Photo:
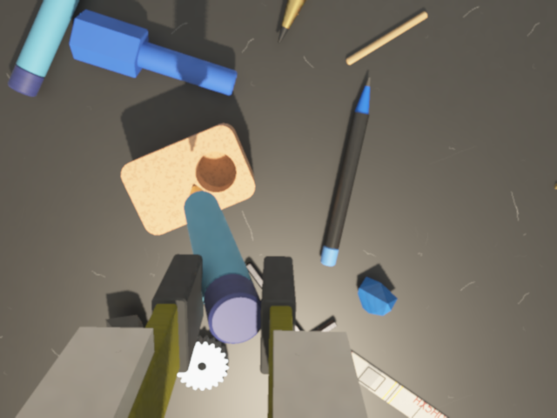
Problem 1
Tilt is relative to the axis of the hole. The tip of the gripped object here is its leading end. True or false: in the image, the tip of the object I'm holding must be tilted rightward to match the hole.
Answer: True
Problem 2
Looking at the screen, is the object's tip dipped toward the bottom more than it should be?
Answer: No
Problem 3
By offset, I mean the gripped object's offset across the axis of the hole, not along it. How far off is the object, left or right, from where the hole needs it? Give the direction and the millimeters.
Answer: 10.6 mm left
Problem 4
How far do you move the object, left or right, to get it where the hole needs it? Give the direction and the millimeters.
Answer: 10.6 mm right
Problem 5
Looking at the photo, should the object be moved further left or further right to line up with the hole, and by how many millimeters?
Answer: Further right, 10.6 mm
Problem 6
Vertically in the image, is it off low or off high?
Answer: Low
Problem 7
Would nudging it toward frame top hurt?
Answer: No
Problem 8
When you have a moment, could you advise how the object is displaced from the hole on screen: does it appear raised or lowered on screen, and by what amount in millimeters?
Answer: Lowered, 4.4 mm
